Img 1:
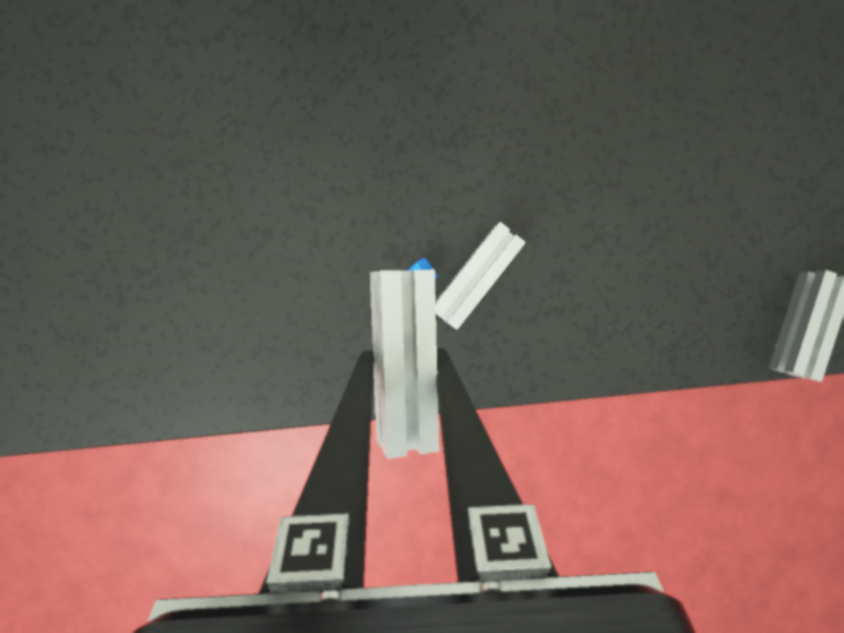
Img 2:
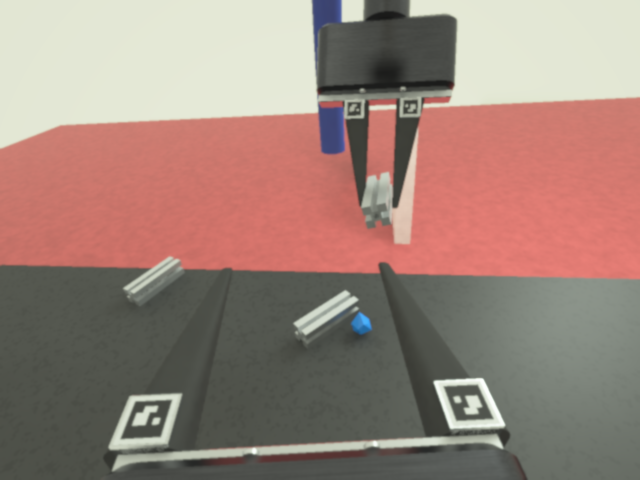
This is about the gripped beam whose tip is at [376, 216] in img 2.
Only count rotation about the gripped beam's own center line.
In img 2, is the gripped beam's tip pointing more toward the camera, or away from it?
toward
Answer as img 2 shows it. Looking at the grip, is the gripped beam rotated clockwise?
no
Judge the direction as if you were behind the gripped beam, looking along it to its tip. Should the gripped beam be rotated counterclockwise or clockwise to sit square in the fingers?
counterclockwise
